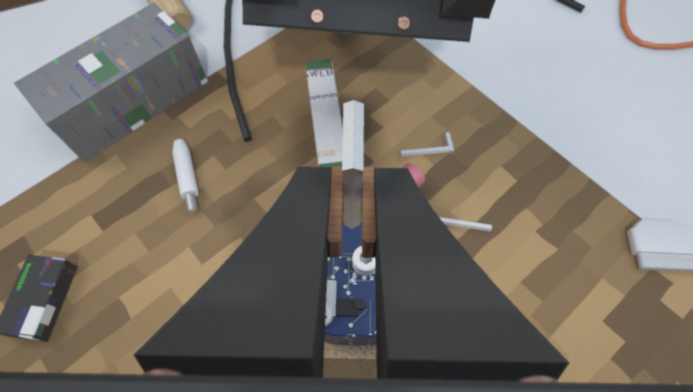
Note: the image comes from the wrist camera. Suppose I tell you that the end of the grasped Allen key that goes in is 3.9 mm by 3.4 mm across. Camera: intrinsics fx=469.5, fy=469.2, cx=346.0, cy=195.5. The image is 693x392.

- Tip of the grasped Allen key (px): [352, 221]
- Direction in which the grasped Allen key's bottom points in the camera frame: [0.01, 0.37, 0.93]
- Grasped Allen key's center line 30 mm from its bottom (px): [352, 162]
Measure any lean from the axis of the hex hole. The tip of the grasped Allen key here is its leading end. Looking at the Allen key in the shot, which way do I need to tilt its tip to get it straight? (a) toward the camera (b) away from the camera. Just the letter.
a
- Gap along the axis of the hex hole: 32 mm
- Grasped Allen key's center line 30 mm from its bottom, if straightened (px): [353, 150]
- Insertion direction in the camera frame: [0.00, 0.44, 0.90]
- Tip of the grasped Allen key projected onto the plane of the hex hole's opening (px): [351, 265]
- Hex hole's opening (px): [366, 257]
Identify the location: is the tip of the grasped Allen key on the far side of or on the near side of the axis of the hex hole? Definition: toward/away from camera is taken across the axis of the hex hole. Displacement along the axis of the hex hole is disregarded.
Near side
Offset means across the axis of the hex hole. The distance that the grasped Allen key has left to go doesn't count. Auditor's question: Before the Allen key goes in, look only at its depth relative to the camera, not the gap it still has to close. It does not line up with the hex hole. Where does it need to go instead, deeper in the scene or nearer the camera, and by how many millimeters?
Deeper in the scene, 3 mm
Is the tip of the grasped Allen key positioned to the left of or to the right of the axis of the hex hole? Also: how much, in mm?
Left, 4 mm
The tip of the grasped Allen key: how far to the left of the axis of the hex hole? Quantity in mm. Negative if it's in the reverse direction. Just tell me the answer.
4
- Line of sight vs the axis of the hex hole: 19°
